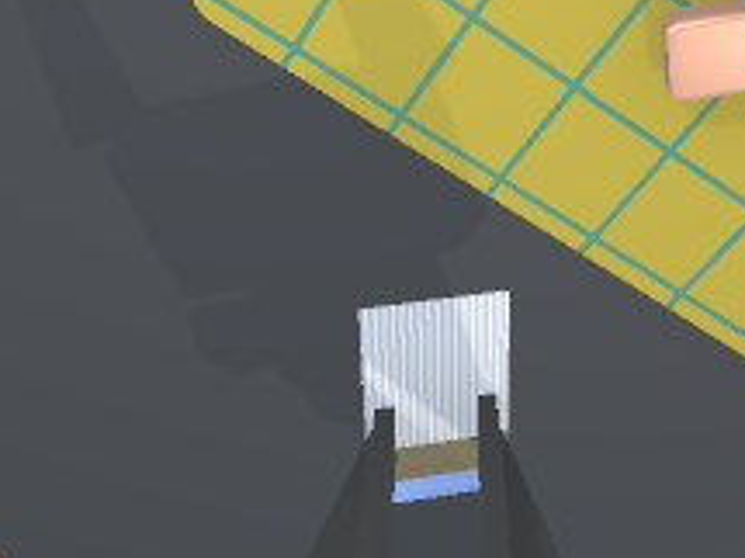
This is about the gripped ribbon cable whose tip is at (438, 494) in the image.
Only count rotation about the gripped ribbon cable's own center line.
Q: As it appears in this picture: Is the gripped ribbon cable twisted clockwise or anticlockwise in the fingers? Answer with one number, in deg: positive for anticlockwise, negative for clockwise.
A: +15
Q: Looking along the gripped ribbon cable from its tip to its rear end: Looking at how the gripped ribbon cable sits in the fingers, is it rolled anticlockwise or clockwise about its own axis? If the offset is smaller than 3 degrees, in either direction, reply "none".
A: Clockwise
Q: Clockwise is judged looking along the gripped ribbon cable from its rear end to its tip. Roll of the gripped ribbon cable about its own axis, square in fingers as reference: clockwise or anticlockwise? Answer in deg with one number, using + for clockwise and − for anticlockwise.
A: -15
